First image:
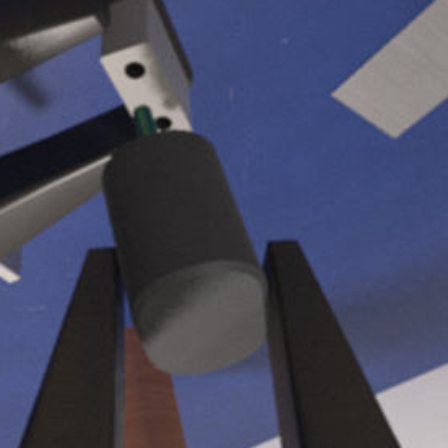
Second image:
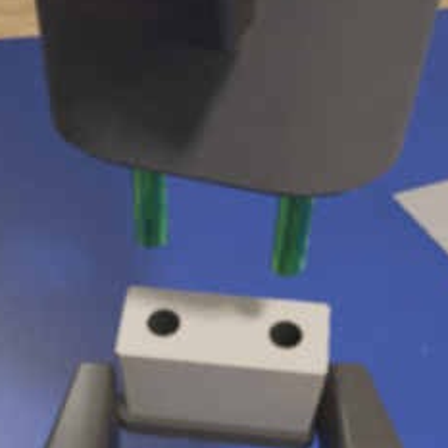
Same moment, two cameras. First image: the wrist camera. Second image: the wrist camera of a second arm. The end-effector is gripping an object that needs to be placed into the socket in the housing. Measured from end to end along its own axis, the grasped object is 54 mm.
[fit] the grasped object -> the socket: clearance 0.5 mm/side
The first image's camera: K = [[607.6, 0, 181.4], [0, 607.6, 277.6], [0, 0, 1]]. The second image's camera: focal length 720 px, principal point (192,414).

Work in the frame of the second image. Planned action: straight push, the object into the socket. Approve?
No. Tilt the object's tail end 12° nearer to the camera, pivoting on its leading end. Roll it 11° anticlockwise, as seen from its tail end. Shift the object 1.5 mm to the right and 0.5 mm nearer to the camera. Then push it straight in.
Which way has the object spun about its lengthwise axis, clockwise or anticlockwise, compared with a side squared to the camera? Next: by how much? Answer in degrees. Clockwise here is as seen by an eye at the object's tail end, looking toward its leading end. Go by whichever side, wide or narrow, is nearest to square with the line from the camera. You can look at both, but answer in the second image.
clockwise, 14°
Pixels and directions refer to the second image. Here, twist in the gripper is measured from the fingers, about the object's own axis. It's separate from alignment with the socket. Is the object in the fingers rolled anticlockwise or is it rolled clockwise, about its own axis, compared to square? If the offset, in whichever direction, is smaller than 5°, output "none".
anticlockwise
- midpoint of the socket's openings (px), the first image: (149,98)
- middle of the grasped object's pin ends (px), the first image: (149,141)
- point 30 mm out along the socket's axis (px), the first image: (151,189)
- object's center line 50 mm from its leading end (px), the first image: (201,312)
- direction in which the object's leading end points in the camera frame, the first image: [-0.23, -0.80, 0.56]
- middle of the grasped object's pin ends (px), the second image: (217,254)
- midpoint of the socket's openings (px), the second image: (224,328)
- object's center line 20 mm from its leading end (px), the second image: (225,112)
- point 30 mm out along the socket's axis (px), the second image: (233,181)
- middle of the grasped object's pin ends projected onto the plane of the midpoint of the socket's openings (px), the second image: (214,325)
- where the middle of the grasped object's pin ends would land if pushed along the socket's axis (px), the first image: (148,93)
